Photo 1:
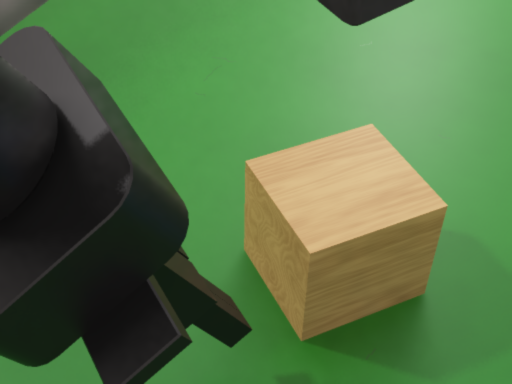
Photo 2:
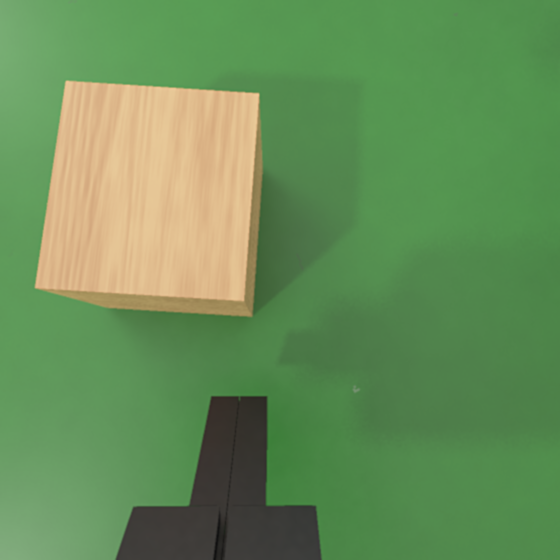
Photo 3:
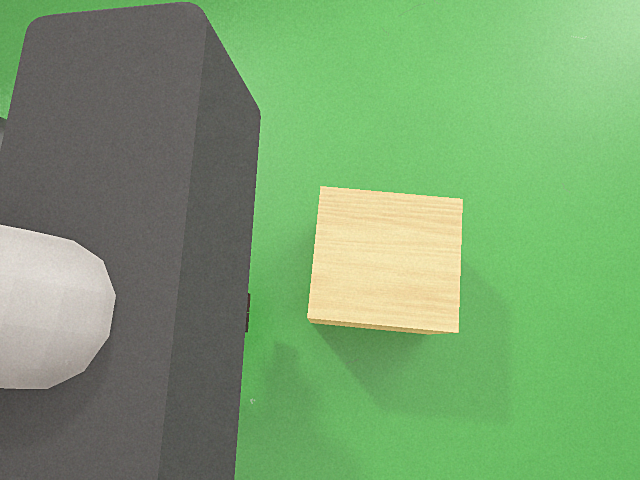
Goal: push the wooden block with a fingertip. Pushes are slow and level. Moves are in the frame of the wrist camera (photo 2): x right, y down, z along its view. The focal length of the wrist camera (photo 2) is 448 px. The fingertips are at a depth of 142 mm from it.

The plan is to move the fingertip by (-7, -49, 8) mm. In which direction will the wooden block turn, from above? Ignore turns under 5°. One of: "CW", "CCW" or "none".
CCW
